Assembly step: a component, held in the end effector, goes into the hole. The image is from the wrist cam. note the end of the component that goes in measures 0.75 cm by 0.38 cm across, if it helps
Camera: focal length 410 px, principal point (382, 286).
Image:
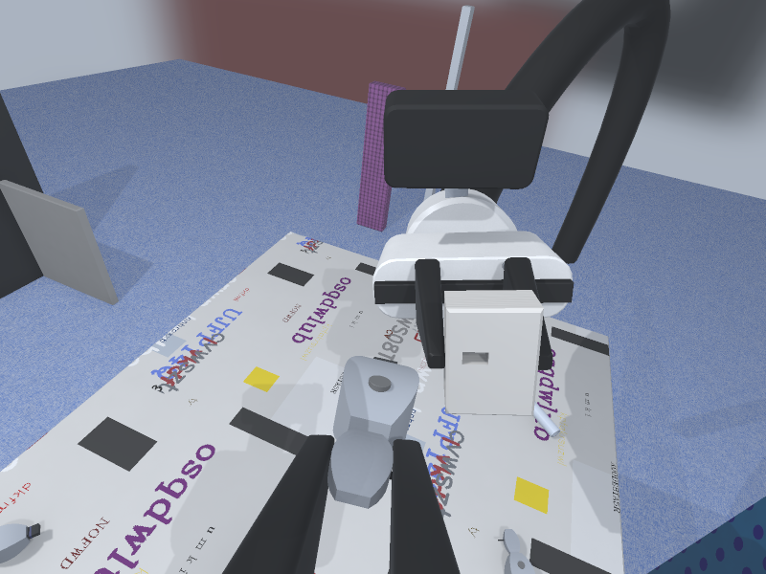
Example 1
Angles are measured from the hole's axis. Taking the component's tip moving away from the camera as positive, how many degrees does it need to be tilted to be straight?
-6°
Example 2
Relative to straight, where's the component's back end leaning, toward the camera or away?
It's leaning toward the camera.
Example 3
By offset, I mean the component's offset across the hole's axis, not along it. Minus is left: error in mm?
-28.1 mm
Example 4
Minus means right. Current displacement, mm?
28.1 mm
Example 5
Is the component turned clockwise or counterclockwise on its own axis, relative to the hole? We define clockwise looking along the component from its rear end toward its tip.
clockwise
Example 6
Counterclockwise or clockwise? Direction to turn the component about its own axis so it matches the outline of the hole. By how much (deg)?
13° counterclockwise
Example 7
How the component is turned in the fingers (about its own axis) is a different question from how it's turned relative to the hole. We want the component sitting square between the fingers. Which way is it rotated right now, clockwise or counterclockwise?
Right now it's rotated clockwise, by 9°.
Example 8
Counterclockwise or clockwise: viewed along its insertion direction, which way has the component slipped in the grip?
It has slipped clockwise in the grip.
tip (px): (384, 364)
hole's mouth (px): (475, 358)
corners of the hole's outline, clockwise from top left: (462, 352), (488, 352), (488, 364), (462, 364)
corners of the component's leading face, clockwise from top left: (374, 356), (397, 361), (395, 372), (371, 367)
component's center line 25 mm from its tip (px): (374, 407)
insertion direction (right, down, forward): [0.10, -0.35, 0.93]
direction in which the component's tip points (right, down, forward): [0.11, -0.25, 0.96]
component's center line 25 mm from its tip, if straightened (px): (375, 416)
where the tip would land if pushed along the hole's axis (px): (386, 356)
